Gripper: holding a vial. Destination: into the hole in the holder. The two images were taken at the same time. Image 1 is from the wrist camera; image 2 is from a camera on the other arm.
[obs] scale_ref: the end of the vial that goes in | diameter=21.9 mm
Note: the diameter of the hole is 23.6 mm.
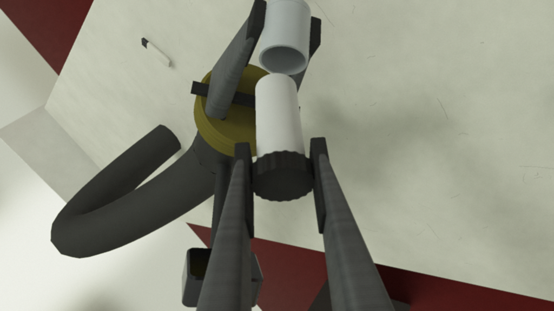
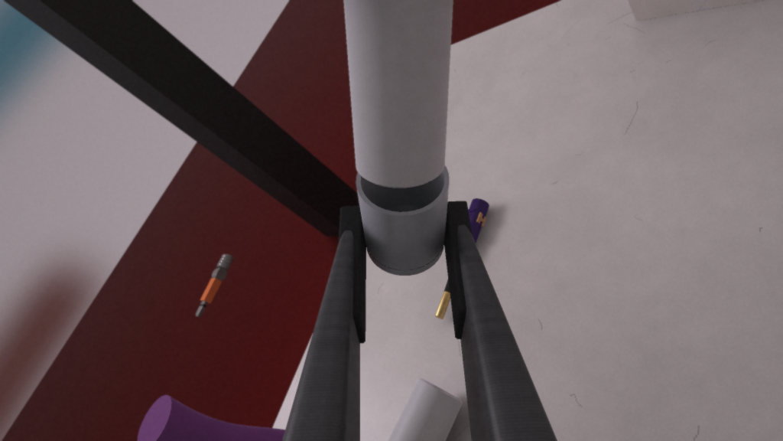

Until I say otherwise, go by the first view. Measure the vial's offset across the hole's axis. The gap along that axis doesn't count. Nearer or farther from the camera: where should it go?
nearer

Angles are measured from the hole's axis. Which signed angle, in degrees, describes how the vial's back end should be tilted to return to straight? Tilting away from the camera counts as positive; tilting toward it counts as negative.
+17°

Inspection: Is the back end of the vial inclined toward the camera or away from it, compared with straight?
The back end is inclined 17° toward the camera.

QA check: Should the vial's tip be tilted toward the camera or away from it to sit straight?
The tip should be tilted 17° toward the camera.

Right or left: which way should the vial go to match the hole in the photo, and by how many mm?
Right, 2.6 mm

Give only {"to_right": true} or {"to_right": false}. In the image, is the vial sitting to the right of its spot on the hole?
{"to_right": false}

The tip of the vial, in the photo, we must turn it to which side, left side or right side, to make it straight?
right

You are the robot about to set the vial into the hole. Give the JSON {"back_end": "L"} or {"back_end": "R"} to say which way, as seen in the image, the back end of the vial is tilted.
{"back_end": "R"}
